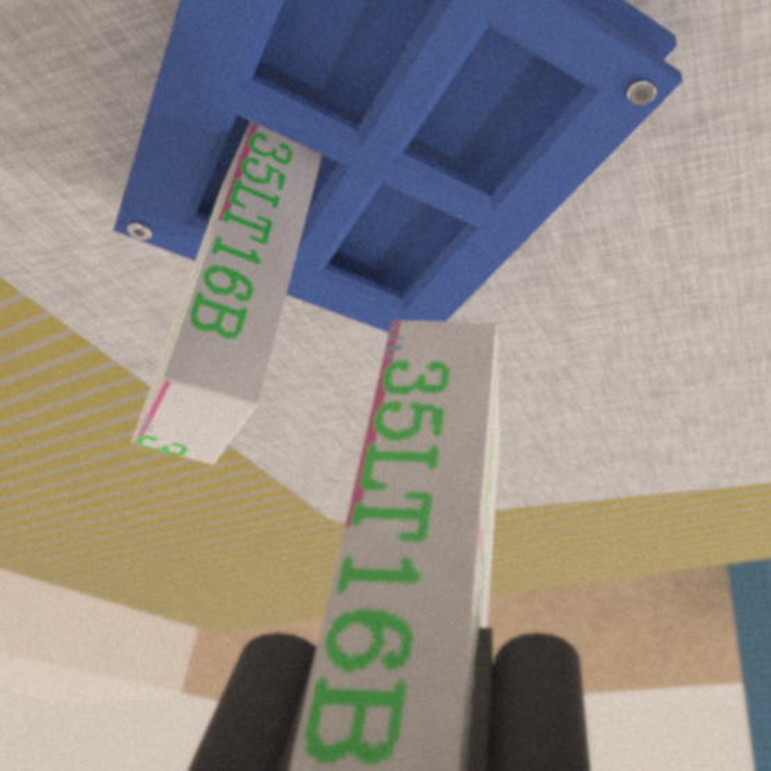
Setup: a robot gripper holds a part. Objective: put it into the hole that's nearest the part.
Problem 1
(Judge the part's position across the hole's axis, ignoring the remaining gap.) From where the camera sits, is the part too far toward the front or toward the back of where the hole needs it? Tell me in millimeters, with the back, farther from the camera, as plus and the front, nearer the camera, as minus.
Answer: +3.9 mm

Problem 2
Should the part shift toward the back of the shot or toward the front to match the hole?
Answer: Toward the front

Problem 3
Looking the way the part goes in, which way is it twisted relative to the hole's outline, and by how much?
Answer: Counterclockwise, 33°

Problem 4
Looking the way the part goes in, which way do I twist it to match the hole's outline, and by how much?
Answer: Clockwise, 33°

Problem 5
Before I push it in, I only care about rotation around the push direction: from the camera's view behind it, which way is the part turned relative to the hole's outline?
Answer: Counterclockwise

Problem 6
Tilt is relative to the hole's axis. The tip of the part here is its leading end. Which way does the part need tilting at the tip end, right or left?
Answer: Left

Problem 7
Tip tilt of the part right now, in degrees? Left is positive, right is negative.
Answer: -2°

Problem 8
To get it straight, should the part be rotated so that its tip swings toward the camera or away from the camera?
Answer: Toward the camera

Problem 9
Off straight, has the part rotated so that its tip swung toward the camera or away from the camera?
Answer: Away from the camera

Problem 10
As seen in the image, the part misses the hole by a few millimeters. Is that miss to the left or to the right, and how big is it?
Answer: To the left, 3.2 mm

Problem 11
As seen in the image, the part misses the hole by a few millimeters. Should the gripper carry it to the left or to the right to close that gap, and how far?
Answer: To the right, 3.2 mm
